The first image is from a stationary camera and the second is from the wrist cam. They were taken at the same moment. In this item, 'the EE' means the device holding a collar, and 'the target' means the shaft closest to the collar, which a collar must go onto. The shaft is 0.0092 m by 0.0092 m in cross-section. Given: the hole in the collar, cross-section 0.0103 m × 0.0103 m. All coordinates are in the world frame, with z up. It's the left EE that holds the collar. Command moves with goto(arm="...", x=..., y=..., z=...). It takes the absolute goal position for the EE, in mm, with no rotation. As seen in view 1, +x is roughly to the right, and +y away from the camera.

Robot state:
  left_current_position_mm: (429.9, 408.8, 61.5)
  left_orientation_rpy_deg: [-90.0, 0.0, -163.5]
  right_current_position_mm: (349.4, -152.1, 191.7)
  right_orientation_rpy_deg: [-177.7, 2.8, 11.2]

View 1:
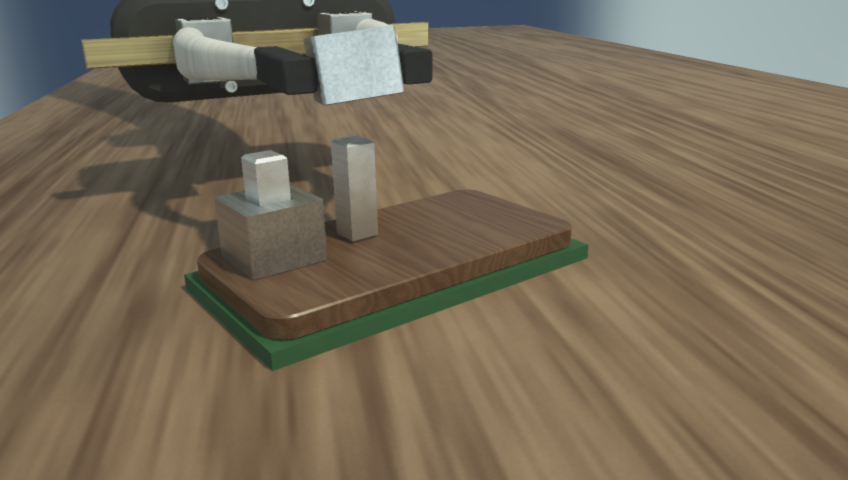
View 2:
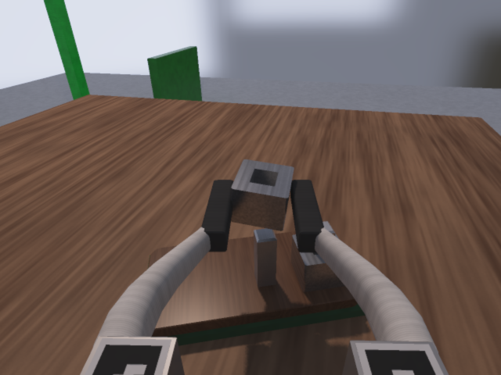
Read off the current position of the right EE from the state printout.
(349.4, -152.1, 191.7)

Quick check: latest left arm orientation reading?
[-90.0, 0.0, -163.5]

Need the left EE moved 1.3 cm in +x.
goto(arm="left", x=442.9, y=408.8, z=61.5)
